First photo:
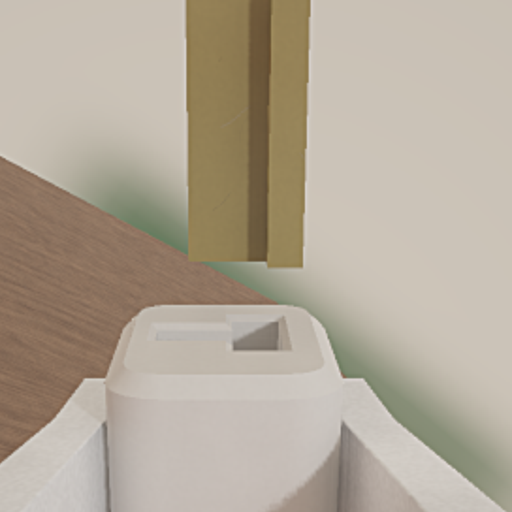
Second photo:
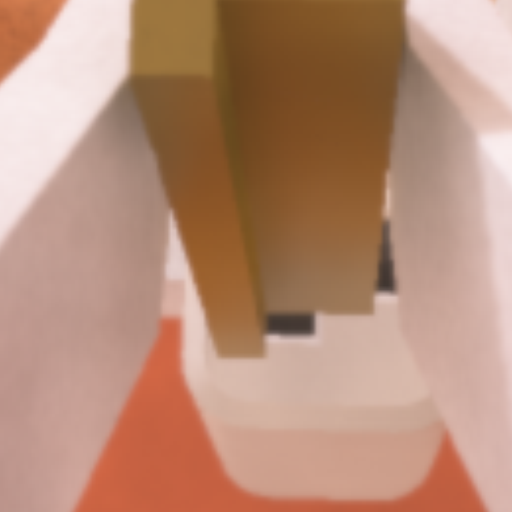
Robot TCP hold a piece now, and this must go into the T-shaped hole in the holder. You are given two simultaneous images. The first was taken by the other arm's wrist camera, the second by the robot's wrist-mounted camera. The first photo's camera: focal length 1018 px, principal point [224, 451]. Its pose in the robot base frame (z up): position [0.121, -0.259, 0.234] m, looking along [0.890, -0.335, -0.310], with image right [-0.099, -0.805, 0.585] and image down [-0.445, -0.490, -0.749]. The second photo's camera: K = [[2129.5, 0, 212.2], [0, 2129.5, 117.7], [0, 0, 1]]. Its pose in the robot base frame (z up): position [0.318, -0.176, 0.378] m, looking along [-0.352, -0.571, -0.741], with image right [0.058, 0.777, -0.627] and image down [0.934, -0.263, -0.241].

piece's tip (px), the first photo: [244, 257]
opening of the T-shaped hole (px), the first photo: [218, 331]
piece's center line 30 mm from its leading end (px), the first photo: [246, 23]
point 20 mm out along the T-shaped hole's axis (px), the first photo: [218, 182]
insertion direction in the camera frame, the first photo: [0.00, 0.93, 0.37]
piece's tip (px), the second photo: [297, 283]
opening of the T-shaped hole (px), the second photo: [334, 253]
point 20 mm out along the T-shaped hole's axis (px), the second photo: [334, 210]
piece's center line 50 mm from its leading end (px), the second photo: [287, 159]
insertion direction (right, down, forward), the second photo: [0.05, 0.27, 0.96]
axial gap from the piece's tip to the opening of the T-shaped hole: 9.3 mm
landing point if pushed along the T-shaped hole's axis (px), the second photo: [298, 301]
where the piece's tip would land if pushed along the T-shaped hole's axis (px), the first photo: [243, 322]
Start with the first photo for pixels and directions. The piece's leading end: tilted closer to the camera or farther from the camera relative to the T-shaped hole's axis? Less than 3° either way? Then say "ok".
ok
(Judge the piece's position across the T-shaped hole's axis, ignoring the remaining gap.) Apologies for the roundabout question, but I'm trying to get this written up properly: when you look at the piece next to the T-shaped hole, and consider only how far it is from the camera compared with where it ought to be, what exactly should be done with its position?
Move it closer to the camera
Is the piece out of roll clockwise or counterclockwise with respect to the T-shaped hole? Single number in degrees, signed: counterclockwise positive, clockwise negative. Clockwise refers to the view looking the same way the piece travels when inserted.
-0.3
